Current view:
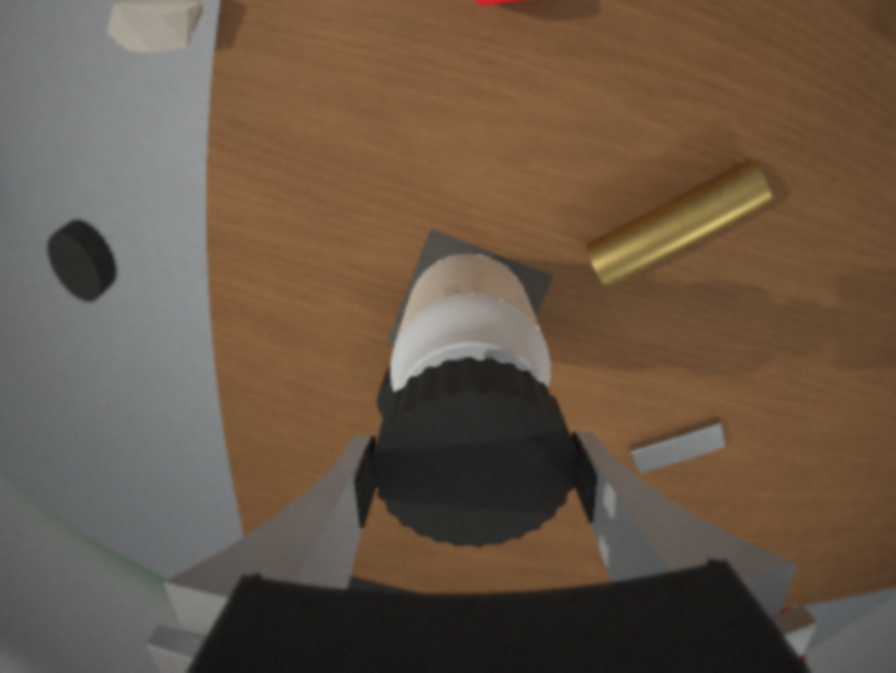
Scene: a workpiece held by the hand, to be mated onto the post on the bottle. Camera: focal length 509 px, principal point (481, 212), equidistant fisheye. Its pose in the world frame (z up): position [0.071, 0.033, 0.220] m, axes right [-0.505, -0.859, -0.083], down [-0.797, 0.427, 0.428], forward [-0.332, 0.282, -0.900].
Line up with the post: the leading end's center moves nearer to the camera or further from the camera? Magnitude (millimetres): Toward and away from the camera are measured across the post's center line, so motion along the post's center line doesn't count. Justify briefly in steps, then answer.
Leading end at (473, 438), post at (472, 412)
Gap along the axis ≈ 15.4 mm
Pushed straight on, it lands at (472, 412)
Its miss has a component of 0.1 px nearer to the camera
Scale that way ≈ 2.57 px/mm
Offset = 0.1 / 2.57 = 0.0 mm
Final answer: 0.0 mm

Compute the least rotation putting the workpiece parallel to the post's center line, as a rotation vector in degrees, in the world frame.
[0, 0, 0]

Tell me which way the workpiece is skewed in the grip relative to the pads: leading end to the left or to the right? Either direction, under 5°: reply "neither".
neither

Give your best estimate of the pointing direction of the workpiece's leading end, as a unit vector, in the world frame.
[-0.19, 0.25, -0.95]

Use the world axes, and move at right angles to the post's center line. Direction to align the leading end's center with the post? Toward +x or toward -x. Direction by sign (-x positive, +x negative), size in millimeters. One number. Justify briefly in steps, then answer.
Move to the right ≈ 0.1 mm, along [-0.49, -0.86, -0.13]
Move further from the camera ≈ 0.0 mm, along [-0.85, 0.44, 0.29]
x: 0.1 × -0.49 + 0.0 × -0.85 = 0.0 mm
Final answer: 0.0

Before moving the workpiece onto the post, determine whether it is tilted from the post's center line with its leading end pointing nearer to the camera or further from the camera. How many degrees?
0°

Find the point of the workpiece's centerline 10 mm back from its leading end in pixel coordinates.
(474, 457)

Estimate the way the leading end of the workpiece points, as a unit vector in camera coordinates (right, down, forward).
[-0.04, -0.15, 0.99]
